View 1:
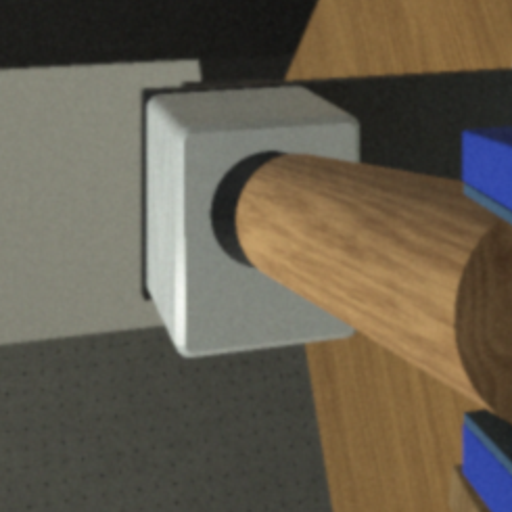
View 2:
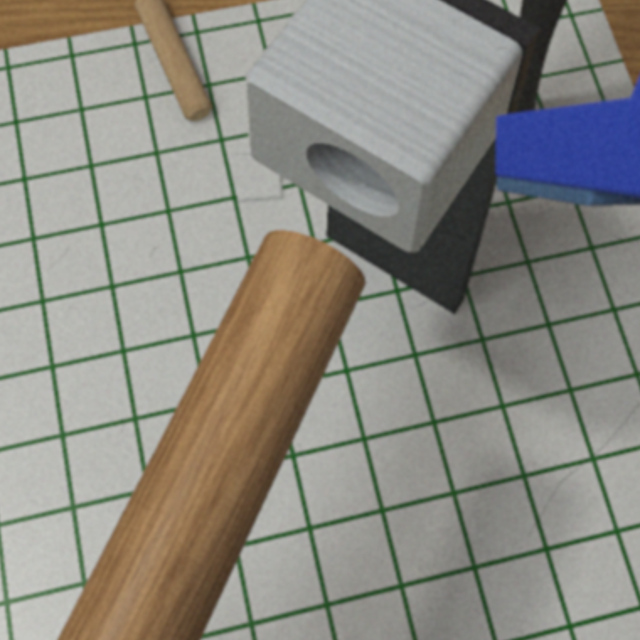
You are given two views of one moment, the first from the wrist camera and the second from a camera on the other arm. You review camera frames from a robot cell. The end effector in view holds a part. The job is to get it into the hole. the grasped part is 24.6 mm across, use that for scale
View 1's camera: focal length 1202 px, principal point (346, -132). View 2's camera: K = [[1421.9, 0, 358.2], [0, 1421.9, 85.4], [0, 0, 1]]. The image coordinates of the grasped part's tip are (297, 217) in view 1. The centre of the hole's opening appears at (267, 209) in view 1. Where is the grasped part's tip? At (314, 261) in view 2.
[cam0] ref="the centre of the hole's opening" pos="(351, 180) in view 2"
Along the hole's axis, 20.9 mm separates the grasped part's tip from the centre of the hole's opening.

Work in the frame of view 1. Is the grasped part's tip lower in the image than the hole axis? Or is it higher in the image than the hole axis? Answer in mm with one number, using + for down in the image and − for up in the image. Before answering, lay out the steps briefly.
Tip at (297, 217), hole at (267, 209)
Gap along the axis ≈ 20.9 mm
Pushed straight in, it lands at (271, 191)
Its miss has a component of 17.8 px up in the image
Scale that way ≈ 4.72 px/mm
Offset = 17.8 / 4.72 = 3.8 mm
So: -3.8

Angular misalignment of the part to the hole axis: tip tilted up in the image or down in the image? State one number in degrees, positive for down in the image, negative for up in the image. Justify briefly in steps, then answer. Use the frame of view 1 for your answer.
Tip at (297, 217)
50 mm back along its center line: (380, 248)
If it were straight, that would be at (383, 300)
The difference has a component of 51.1 px up in the image
At about 6.4 px/mm, that's 51.1 / 6.4 = 8.0 mm
Its rear end leans asin(8.0 / 50) = 9° that way, so its tip points down in the image
So: 9
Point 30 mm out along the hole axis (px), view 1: (307, 250)
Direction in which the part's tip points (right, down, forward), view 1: [-0.30, 0.17, 0.94]
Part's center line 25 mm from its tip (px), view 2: (265, 361)
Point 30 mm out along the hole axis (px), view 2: (277, 283)
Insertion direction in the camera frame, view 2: [0.54, -0.72, 0.44]
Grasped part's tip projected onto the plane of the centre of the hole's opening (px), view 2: (365, 190)
